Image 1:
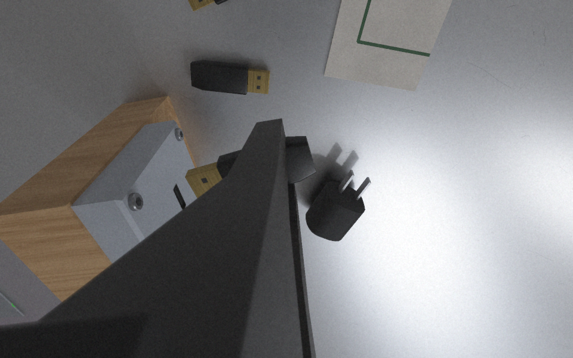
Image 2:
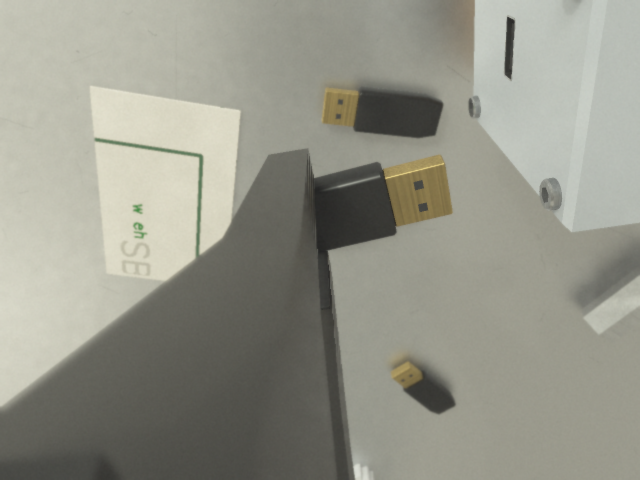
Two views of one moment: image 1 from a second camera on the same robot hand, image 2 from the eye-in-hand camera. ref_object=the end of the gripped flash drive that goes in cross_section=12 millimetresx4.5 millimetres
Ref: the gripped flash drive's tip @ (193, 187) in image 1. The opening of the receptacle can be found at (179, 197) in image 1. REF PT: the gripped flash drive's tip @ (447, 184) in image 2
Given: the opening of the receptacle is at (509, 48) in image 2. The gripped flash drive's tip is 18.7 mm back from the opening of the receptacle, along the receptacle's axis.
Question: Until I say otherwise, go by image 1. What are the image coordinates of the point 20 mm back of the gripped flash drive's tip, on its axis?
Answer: (247, 172)

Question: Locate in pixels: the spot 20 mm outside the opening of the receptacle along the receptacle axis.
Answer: (222, 191)

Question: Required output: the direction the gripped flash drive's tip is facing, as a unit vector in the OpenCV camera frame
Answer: [-0.96, 0.26, 0.13]

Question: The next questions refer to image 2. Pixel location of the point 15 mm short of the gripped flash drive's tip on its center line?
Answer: (374, 201)

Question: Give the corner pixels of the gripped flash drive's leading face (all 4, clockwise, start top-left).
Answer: (440, 153), (445, 162), (453, 214), (448, 203)

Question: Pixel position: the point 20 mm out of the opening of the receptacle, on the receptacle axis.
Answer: (416, 65)

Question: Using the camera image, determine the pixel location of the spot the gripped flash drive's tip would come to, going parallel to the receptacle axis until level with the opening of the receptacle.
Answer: (541, 169)

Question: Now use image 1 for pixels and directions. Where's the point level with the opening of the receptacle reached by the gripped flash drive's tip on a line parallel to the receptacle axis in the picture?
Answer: (143, 194)

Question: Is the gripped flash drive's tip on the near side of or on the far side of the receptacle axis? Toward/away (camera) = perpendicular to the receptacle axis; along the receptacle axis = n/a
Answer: Near side

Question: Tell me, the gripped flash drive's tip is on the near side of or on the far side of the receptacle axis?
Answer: Near side

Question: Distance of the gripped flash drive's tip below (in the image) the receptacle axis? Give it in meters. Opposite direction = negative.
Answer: -0.0033

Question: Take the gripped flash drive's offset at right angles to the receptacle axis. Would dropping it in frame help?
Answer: Yes

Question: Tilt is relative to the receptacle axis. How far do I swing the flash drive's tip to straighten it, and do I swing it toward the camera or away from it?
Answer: 2°, toward the camera

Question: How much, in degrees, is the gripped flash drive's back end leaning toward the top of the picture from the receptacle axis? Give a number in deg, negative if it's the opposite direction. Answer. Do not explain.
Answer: 7

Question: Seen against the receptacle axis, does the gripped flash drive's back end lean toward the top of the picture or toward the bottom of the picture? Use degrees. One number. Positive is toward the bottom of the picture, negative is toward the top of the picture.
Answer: -7

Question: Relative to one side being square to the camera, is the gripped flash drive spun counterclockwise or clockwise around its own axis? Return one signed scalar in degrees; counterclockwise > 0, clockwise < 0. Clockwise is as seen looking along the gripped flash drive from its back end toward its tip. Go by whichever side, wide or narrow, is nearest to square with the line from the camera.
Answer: 30

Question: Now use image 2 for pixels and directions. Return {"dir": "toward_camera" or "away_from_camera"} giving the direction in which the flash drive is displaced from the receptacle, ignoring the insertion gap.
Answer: {"dir": "toward_camera"}
